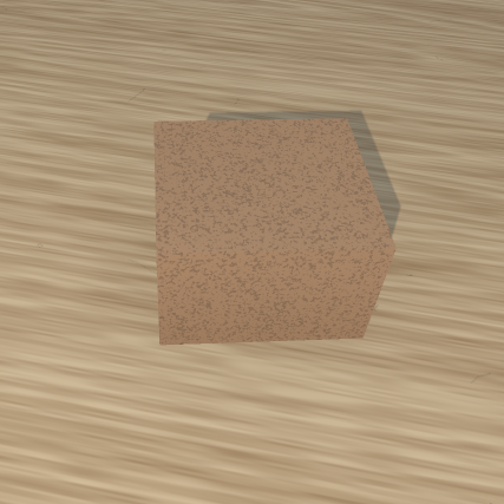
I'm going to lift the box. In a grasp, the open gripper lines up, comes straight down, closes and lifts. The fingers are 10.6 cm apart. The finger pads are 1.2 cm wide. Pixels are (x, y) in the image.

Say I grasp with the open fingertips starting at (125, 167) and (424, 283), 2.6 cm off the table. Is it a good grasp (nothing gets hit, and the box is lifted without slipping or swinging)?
Yes
